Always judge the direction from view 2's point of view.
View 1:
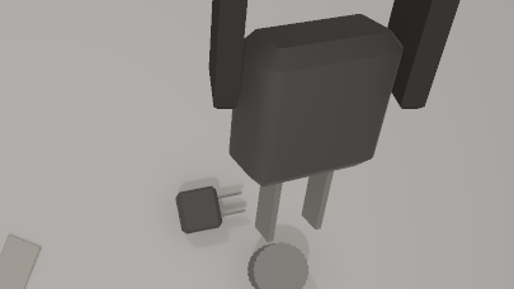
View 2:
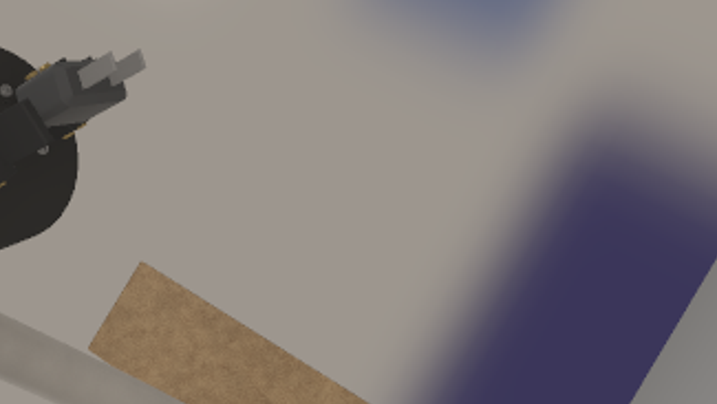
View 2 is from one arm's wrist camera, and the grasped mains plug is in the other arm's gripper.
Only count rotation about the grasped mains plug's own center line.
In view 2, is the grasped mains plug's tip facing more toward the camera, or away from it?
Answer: Toward
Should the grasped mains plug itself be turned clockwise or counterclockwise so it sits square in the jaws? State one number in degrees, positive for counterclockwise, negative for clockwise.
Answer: 21
